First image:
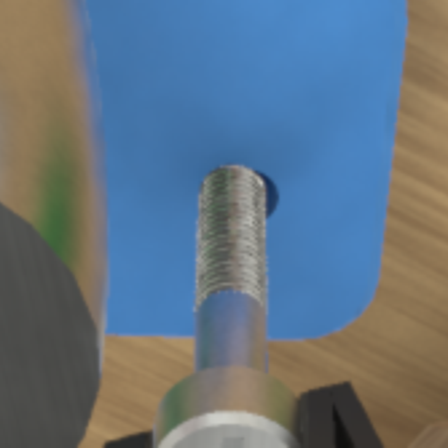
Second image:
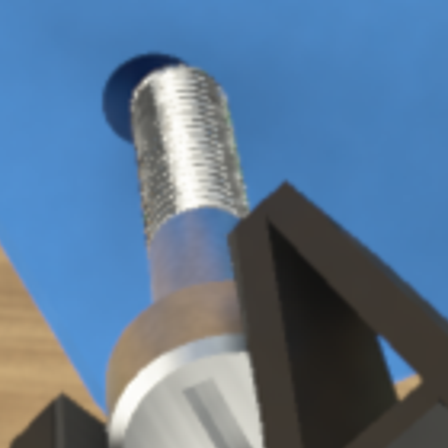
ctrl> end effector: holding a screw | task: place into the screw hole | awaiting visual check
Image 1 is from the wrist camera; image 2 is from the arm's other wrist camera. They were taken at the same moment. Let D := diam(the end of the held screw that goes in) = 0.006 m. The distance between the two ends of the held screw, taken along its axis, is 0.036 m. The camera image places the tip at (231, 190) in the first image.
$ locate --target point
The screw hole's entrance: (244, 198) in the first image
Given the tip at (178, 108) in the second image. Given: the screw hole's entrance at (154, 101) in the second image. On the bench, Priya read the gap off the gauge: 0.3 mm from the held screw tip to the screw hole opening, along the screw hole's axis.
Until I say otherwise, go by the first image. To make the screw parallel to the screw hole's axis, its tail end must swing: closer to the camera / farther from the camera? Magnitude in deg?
2° farther

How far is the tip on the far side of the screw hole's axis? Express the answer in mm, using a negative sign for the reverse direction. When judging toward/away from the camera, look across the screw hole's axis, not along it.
-1.1

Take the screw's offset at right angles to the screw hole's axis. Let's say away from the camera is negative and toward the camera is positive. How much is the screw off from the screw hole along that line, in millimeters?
+1.1 mm

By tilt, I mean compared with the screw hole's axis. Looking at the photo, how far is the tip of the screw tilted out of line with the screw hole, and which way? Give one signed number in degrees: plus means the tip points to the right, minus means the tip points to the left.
2°
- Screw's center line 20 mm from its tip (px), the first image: (230, 332)
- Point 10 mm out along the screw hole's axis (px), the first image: (247, 267)
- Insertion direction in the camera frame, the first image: [-0.03, -0.40, 0.92]
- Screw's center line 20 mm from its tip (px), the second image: (205, 271)
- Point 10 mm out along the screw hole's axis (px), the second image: (158, 175)
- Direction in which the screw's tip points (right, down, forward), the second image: [0.00, -0.53, 0.85]
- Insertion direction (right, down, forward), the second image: [0.04, -0.52, 0.85]
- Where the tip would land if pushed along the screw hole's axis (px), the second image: (178, 106)
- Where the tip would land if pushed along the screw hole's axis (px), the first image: (231, 188)

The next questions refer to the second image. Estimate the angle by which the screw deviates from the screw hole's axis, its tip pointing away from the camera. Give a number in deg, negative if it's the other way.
-1
